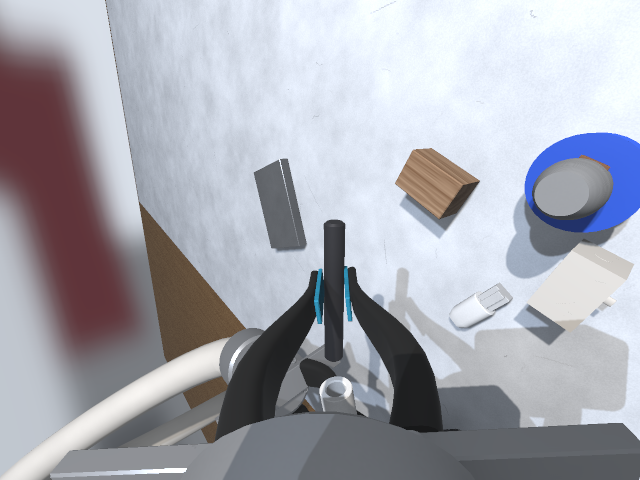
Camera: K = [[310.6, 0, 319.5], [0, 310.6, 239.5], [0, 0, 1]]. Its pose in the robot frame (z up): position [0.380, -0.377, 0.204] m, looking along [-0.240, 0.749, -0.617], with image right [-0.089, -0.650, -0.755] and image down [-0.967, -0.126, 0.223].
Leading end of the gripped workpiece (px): (333, 357)
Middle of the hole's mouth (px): (335, 388)
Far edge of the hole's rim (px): (334, 381)
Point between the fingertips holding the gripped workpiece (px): (334, 277)
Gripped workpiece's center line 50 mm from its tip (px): (334, 276)
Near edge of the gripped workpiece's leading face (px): (334, 361)
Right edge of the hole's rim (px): (345, 386)
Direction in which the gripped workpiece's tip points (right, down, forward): [0.01, 0.95, 0.32]
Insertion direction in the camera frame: [0.17, 0.94, 0.30]
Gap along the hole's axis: 18.1 mm
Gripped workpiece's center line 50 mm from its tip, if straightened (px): (318, 277)
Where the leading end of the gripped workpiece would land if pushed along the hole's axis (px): (338, 382)
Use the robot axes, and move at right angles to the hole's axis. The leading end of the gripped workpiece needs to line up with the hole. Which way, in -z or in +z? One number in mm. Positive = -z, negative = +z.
-3.8
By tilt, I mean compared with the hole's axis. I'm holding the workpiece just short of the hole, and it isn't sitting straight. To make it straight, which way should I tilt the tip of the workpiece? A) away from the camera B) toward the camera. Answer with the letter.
B
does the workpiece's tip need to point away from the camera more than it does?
no
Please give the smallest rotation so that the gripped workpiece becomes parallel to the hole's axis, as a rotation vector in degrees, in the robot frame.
[-1, -6, 7]
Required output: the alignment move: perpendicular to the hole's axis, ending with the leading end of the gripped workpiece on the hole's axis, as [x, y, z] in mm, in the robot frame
[-0.4, -1.7, 3.8]
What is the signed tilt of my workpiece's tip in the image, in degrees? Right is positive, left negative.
-9°
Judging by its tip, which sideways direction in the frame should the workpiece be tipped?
Right
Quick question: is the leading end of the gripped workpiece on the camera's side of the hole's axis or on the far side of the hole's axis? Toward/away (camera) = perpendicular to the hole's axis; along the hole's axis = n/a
Far side
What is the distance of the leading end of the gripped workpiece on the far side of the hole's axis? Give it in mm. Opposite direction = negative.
+3.6
